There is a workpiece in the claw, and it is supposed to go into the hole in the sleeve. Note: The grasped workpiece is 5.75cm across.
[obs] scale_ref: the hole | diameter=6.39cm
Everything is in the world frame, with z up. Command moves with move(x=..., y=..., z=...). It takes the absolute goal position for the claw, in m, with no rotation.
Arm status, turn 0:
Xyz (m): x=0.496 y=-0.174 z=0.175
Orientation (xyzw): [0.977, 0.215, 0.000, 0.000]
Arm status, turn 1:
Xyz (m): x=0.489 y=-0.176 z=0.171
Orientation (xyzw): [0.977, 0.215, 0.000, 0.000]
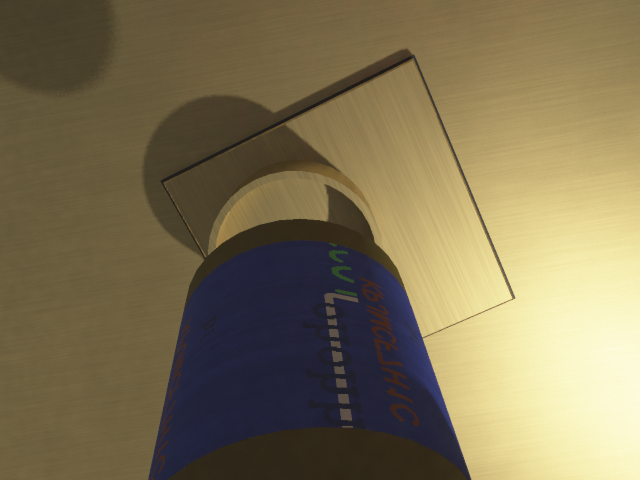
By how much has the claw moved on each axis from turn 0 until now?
x=-0.007 y=-0.002 z=-0.004
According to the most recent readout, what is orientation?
[0.977, 0.215, 0.000, 0.000]
